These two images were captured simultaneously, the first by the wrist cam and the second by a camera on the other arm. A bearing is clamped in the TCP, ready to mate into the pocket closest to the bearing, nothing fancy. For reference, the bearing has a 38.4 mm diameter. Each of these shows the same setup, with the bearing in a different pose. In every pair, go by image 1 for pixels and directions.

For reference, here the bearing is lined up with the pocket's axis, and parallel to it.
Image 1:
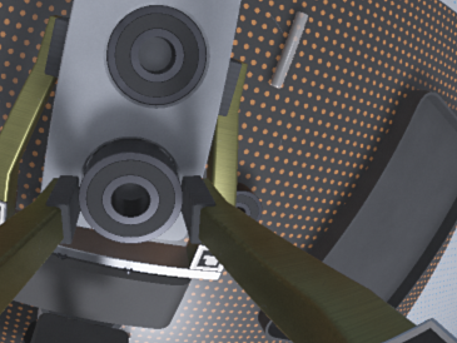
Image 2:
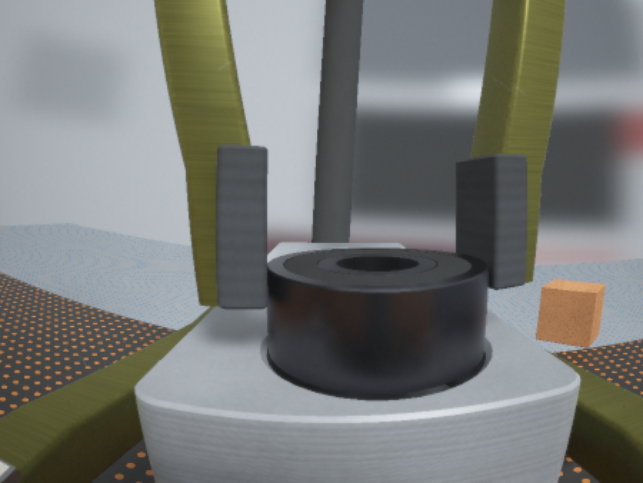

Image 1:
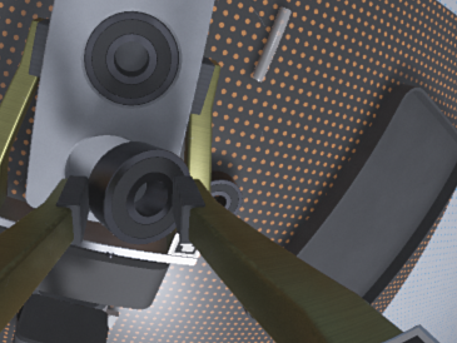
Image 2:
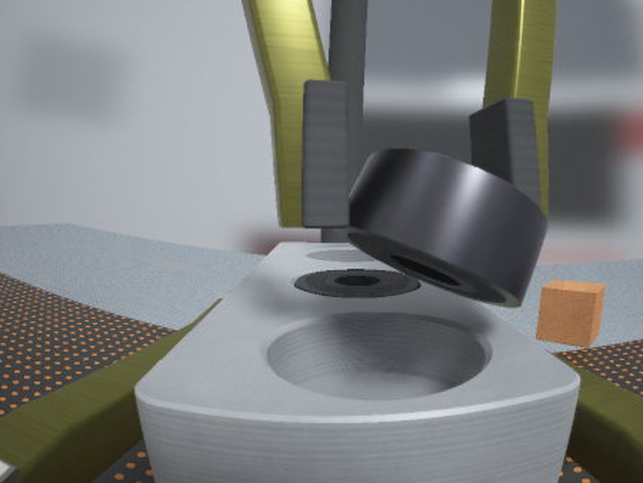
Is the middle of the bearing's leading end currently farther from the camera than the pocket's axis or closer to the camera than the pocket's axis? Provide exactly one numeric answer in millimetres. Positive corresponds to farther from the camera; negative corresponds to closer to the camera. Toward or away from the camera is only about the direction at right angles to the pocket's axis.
-3

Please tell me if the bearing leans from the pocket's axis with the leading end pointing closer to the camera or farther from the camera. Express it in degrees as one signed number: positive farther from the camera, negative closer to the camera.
+10

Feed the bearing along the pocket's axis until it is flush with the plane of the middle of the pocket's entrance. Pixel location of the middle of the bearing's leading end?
(131,173)

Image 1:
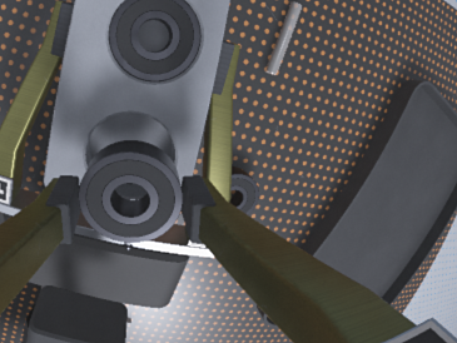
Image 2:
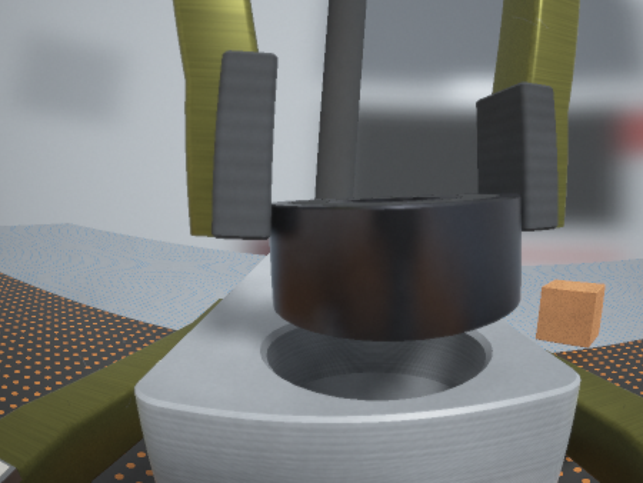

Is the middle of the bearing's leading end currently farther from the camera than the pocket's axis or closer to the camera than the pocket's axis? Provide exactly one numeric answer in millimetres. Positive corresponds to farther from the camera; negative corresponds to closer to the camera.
+8

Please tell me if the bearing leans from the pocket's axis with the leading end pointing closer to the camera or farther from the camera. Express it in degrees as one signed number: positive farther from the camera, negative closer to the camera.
0

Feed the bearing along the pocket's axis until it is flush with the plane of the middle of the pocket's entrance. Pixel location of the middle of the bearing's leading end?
(132,174)
